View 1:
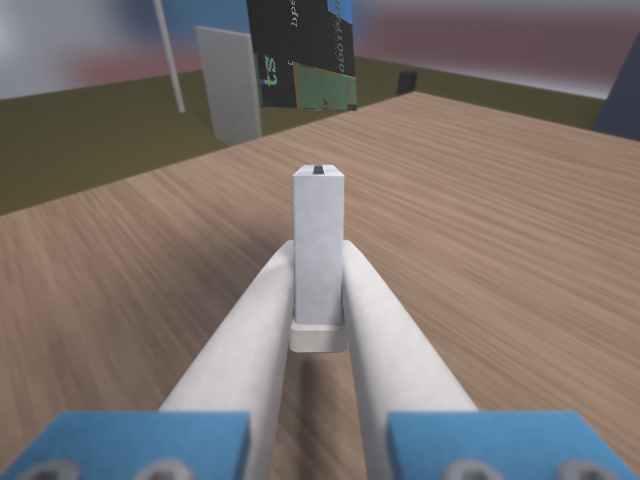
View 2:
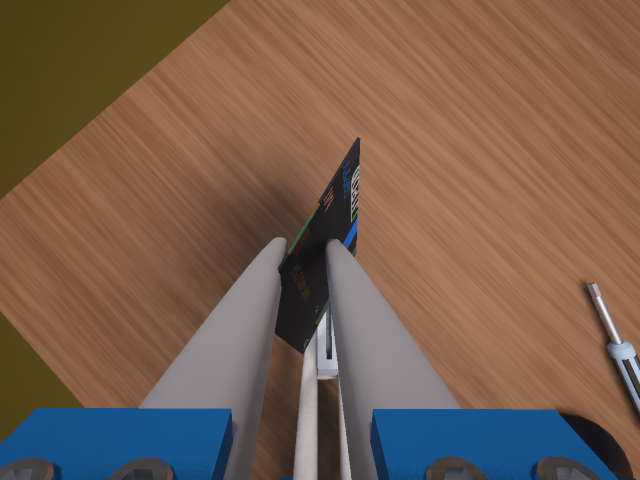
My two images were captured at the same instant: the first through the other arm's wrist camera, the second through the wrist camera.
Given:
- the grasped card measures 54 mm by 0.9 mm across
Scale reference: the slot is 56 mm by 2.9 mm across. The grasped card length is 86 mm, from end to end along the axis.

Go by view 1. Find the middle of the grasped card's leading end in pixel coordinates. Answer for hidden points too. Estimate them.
[319, 109]
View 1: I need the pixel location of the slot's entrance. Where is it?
[318, 168]
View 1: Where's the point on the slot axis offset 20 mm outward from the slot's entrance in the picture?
[318, 100]
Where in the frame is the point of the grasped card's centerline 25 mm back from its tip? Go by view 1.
[311, 10]
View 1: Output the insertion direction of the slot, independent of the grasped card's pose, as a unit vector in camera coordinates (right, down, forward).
[0.00, 0.97, 0.23]
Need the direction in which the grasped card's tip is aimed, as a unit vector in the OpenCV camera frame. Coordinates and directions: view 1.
[0.09, 0.96, 0.27]
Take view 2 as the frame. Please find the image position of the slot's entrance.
[328, 302]
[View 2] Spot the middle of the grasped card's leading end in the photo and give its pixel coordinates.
[330, 300]
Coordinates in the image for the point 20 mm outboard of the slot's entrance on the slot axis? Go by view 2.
[329, 290]
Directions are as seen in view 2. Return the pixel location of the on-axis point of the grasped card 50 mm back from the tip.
[322, 265]
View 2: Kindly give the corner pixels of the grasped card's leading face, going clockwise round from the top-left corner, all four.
[353, 255], [355, 256], [304, 351], [302, 350]
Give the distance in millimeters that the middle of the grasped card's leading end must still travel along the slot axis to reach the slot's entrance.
17.0 mm
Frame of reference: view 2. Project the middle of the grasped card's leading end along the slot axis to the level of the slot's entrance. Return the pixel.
[329, 310]
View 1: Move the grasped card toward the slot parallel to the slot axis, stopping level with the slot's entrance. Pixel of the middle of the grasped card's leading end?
[319, 169]
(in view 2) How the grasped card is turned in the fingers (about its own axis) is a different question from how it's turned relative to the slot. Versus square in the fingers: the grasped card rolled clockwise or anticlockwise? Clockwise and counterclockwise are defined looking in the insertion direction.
Clockwise
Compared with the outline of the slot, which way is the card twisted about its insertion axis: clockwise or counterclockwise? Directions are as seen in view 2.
It's twisted clockwise.
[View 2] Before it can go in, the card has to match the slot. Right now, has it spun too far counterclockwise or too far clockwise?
clockwise
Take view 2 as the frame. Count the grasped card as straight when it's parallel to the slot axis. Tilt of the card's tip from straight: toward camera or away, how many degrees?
Away, 3.1°
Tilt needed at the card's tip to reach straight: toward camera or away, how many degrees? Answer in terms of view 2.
Toward, 3.1°
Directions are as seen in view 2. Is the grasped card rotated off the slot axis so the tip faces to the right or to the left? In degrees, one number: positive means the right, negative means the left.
5.0
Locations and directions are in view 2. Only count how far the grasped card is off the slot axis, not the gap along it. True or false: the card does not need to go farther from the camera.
False
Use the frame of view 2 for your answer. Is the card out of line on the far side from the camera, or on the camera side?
On the camera side, 3.9 mm.
